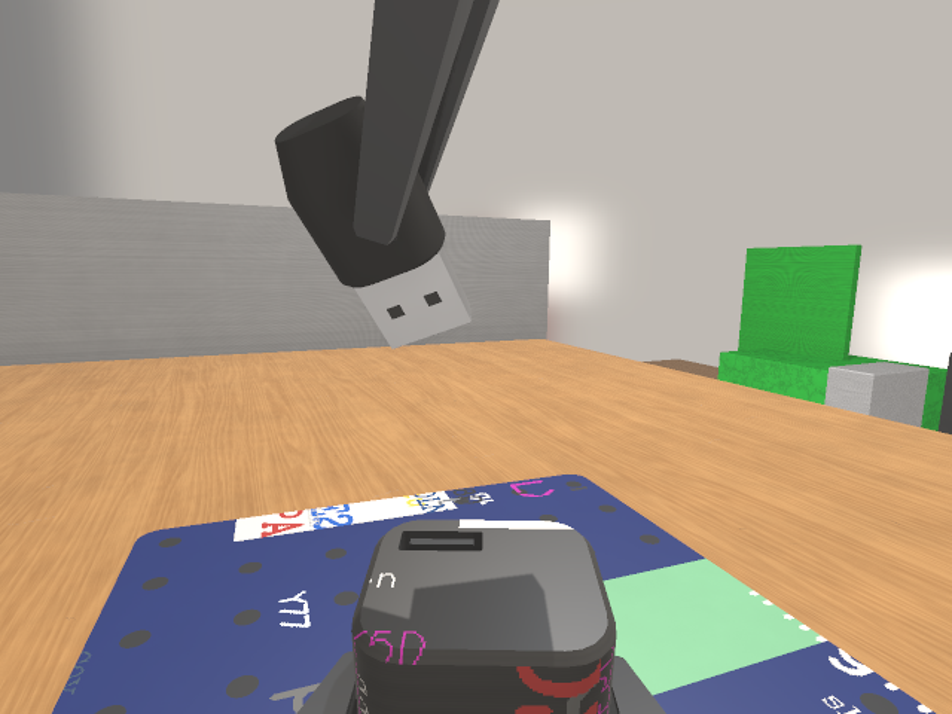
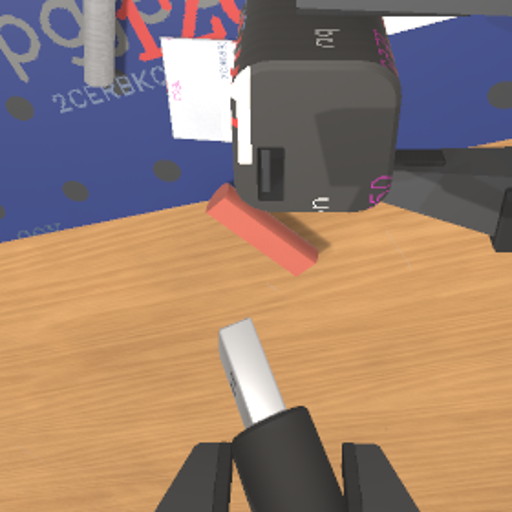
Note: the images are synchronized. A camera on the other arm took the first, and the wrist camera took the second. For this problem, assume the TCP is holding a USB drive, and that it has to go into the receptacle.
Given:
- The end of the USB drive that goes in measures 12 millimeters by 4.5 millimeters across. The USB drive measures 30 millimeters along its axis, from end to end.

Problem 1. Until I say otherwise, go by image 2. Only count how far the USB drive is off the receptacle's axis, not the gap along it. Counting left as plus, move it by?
-4.5 mm

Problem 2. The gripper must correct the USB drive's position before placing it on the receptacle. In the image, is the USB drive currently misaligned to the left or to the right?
To the left

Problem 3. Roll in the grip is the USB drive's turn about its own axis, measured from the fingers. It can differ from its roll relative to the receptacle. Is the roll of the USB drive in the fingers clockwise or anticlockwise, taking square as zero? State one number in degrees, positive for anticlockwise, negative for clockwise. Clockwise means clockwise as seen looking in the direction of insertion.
-5

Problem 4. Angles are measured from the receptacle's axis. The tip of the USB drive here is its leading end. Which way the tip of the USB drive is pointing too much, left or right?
It points too much to the left.

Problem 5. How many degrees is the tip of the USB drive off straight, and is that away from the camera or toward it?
21°, toward the camera

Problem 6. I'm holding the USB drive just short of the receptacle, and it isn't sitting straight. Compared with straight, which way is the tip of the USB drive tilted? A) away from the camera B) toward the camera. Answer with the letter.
B

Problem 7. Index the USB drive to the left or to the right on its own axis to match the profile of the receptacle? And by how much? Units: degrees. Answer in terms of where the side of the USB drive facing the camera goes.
right, 1°

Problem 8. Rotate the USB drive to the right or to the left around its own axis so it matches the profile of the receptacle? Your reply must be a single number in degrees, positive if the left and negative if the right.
-1

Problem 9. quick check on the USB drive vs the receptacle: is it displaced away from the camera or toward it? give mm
away from the camera, 1.4 mm

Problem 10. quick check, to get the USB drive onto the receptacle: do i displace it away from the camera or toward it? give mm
toward the camera, 1.4 mm
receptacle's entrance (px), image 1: (441, 540)
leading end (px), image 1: (431, 327)
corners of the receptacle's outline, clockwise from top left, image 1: (402, 530), (482, 531), (482, 551), (397, 550)
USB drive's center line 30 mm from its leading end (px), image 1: (318, 120)
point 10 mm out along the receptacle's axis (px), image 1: (440, 480)
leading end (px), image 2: (233, 335)
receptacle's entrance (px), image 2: (270, 174)
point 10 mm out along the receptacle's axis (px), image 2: (269, 215)
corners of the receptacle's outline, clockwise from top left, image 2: (256, 146), (284, 147), (284, 200), (257, 200)
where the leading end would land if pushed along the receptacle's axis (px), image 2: (245, 179)
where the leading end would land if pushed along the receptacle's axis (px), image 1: (436, 523)
